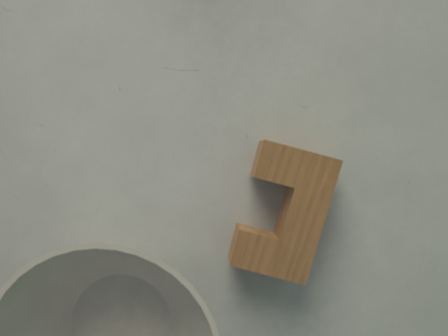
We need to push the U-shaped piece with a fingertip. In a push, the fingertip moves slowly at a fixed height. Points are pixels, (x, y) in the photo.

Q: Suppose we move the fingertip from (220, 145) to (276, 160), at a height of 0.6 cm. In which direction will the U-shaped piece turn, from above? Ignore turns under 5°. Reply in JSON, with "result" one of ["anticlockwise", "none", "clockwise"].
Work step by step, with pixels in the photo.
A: In the photo, it goes mostly right.
The center of mass is at (286, 212).
The push's line passes above the center of mass.
Pushing right, above the center of mass, turns it clockwise.
Answer: {"result": "clockwise"}
